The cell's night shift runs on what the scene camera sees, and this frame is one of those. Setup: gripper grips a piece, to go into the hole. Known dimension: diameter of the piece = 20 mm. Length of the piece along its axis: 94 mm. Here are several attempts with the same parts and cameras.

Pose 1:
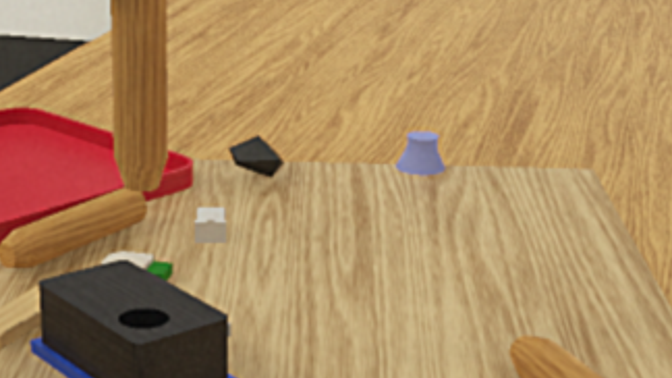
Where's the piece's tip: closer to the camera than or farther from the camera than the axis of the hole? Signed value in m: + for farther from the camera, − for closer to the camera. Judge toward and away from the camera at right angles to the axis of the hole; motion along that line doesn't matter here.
0.0000

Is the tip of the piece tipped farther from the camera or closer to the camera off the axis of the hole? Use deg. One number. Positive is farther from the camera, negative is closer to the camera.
0

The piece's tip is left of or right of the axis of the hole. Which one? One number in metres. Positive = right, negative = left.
0.0000

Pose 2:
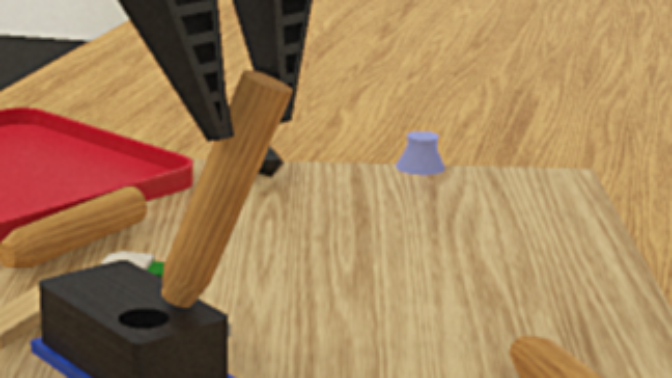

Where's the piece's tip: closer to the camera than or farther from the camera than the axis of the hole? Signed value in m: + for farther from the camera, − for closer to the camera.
0.0127

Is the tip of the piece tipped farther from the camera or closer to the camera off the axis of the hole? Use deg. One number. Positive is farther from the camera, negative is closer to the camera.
-1

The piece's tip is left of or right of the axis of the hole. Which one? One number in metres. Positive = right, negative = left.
0.0130
